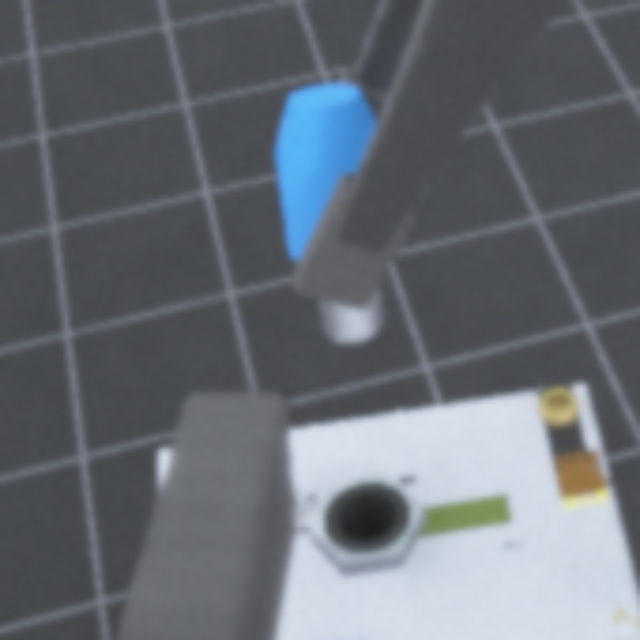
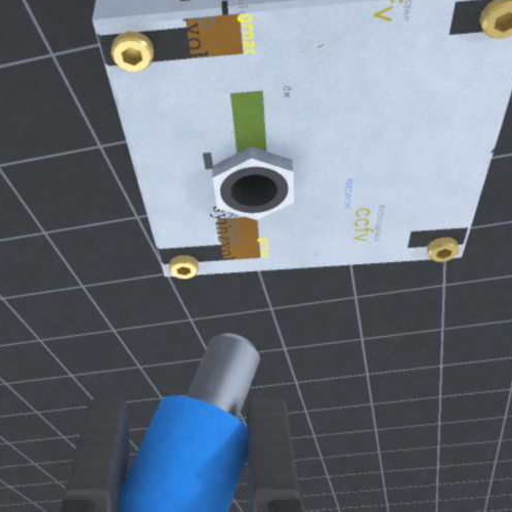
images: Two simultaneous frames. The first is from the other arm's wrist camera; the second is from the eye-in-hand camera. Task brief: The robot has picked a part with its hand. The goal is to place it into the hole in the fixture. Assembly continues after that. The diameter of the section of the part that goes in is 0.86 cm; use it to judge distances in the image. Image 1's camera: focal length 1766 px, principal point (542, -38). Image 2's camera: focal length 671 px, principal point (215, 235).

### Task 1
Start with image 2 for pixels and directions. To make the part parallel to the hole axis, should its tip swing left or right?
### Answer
left
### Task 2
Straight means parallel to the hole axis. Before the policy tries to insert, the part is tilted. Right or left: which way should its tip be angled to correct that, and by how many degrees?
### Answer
Left, 21 degrees
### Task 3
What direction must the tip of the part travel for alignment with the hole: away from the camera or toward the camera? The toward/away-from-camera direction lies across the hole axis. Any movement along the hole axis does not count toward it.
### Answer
away
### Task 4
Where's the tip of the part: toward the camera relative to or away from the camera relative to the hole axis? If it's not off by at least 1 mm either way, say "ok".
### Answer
toward
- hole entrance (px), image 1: (366, 517)
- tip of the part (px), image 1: (354, 334)
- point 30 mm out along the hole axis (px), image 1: (346, 381)
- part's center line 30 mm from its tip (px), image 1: (328, 136)
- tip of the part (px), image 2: (237, 344)
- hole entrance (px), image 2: (254, 190)
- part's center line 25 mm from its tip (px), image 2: (177, 492)
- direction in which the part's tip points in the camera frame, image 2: [0.36, -0.75, 0.56]
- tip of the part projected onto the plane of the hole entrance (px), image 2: (232, 185)
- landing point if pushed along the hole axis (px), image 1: (376, 493)
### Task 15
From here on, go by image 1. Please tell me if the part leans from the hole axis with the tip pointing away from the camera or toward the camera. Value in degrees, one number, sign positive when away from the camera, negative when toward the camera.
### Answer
-21
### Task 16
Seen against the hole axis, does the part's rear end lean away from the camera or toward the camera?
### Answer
away
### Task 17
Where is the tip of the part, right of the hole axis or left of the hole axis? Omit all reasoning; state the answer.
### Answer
right
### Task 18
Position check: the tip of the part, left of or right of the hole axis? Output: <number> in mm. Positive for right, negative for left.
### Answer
2.0
